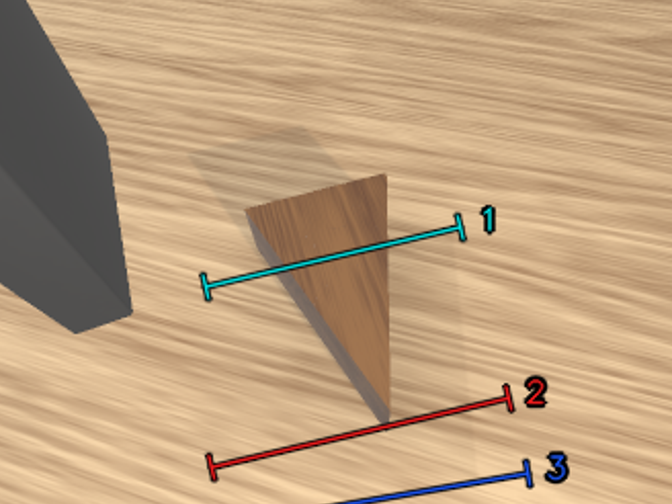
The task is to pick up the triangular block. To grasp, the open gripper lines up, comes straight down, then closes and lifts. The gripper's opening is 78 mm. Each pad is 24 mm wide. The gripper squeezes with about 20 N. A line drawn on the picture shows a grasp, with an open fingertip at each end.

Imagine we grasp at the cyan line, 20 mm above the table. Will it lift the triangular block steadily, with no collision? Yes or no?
Yes
